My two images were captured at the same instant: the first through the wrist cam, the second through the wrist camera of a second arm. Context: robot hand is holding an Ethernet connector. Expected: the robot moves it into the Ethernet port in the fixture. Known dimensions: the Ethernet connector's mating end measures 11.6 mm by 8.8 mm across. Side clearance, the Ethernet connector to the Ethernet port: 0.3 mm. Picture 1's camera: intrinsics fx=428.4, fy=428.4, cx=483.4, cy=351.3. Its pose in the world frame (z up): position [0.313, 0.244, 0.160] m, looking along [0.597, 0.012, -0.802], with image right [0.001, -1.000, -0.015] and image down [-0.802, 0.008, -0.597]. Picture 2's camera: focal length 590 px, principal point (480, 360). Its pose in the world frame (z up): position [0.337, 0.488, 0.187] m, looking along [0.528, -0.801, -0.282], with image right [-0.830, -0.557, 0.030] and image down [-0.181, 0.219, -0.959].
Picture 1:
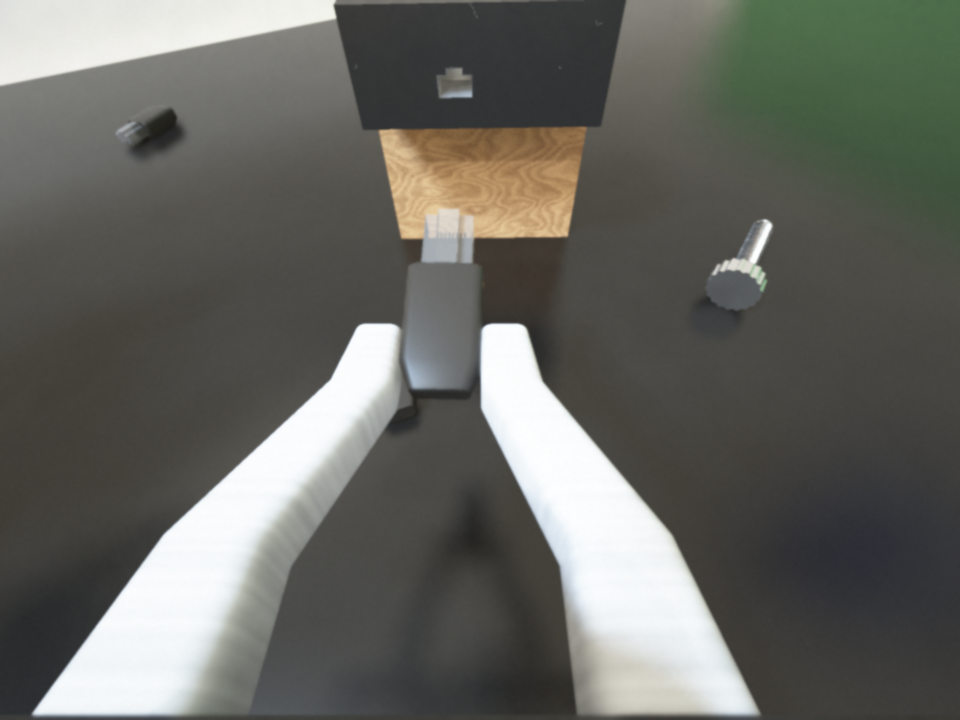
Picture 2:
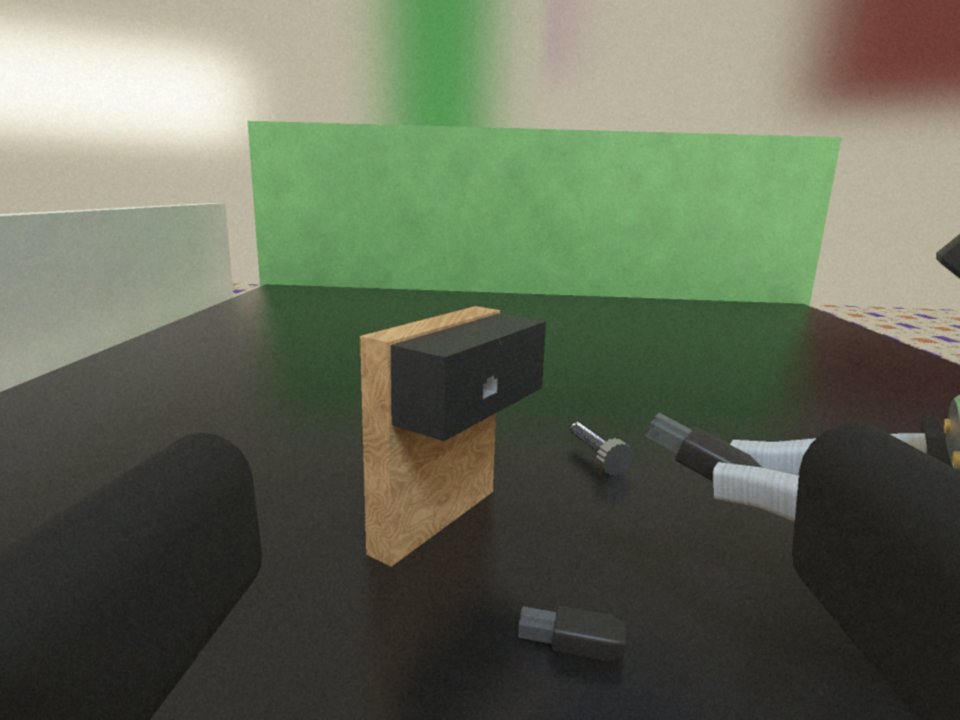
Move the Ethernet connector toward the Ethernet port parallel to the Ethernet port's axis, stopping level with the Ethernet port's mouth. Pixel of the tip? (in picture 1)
(461, 85)

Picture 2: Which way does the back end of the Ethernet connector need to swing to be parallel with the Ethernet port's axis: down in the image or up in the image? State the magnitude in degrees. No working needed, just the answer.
up, 15 deg

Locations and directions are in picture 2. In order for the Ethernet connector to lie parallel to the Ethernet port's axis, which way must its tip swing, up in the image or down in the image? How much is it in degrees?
down, 15 deg

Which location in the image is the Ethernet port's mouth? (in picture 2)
(490, 388)

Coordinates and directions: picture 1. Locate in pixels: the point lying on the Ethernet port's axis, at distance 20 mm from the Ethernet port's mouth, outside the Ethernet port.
(452, 112)

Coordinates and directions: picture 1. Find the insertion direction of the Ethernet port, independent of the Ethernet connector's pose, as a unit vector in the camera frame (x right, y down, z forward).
[0.00, -0.80, 0.60]

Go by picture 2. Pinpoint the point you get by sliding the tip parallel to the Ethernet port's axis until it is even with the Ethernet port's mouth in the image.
(492, 386)

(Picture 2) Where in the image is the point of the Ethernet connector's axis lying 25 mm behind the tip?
(708, 455)

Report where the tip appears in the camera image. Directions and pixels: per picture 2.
(652, 425)

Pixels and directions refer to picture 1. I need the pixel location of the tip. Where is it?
(450, 223)

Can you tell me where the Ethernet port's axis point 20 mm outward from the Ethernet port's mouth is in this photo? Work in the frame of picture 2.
(525, 397)

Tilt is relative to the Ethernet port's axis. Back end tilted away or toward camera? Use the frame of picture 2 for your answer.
away

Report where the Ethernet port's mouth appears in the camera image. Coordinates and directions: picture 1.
(455, 86)

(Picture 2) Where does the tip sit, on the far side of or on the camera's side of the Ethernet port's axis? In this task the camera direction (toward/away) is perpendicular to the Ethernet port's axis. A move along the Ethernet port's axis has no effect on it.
far side

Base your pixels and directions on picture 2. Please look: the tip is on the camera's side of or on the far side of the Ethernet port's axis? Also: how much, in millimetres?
far side, 1.8 mm
